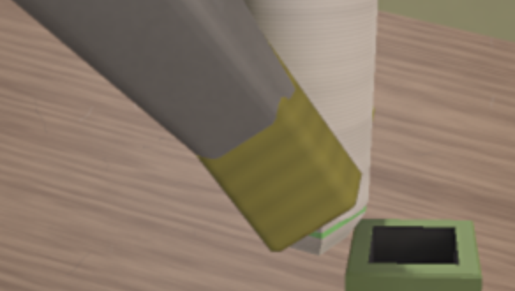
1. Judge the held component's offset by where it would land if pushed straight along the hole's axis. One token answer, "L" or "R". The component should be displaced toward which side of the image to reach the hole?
R

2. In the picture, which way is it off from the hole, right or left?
left

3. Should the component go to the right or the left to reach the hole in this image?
The right

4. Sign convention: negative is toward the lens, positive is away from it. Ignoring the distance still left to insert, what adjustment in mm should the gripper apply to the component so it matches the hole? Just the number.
-1.2

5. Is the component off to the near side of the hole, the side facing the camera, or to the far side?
far

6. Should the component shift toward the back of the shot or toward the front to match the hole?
Toward the front

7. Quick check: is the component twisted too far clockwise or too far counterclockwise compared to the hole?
clockwise

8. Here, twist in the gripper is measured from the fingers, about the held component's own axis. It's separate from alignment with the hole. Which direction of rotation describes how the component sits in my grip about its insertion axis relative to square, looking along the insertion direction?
Clockwise

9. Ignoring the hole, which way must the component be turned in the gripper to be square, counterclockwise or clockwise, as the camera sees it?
It must be turned counterclockwise in the gripper.

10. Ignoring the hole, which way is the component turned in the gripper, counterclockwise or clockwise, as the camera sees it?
It's turned clockwise in the gripper.
